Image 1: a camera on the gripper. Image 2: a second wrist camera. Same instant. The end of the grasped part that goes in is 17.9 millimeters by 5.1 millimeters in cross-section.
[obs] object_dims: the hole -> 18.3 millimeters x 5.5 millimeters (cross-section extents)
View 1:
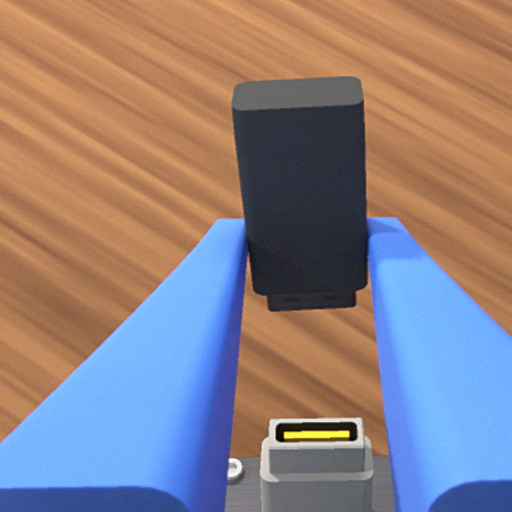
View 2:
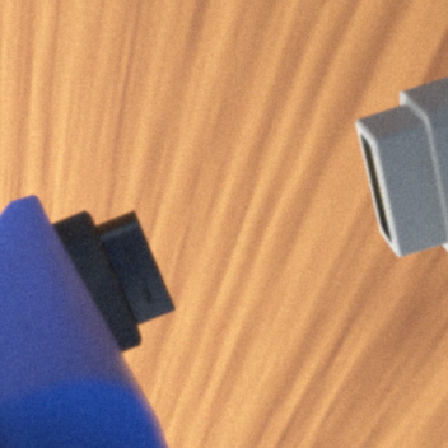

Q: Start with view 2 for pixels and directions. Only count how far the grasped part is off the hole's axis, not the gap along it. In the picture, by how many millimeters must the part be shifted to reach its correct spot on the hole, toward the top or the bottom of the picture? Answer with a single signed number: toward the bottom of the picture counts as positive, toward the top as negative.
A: -1 mm

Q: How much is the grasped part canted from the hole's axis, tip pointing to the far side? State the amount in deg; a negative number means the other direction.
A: 3

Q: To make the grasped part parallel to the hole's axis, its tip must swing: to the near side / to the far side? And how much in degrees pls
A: near side, 3°

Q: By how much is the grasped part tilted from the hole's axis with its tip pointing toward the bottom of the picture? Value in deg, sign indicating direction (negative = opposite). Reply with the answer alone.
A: -5

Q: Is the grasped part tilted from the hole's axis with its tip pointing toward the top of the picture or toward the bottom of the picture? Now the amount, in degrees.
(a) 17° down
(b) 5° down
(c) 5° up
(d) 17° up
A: c

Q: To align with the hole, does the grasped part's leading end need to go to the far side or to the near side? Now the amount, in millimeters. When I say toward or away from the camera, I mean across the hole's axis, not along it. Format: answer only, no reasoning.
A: near side, 1 mm

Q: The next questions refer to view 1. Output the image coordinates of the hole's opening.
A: (316, 431)

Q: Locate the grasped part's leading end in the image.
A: (312, 301)

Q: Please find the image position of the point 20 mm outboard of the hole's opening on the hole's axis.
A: (316, 362)

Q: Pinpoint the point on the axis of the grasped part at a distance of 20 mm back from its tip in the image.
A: (306, 222)

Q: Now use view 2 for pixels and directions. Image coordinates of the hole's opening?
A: (376, 189)

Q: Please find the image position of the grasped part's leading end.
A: (155, 260)

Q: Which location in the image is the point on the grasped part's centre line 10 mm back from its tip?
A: (97, 284)

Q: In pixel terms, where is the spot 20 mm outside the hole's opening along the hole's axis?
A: (250, 227)

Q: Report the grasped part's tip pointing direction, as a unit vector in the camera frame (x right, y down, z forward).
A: [0.92, -0.38, -0.05]

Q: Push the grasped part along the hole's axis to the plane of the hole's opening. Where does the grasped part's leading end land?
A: (377, 193)

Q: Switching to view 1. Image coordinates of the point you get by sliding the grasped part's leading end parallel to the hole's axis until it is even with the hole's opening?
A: (312, 431)
